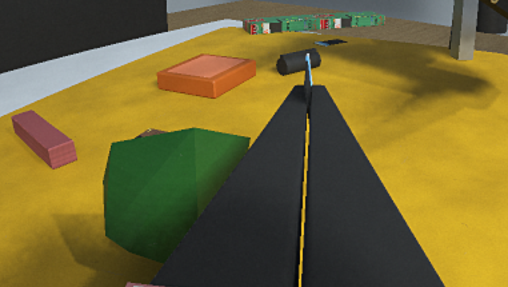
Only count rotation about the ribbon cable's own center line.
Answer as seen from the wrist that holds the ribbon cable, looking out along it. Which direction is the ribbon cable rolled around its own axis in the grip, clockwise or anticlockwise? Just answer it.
anticlockwise
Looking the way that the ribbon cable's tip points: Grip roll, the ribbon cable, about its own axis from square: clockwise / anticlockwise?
anticlockwise
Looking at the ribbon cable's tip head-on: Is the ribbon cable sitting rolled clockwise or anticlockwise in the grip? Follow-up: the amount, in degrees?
clockwise, 7°
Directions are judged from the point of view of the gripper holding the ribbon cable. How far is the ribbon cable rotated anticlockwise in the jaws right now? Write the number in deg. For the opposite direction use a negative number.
7
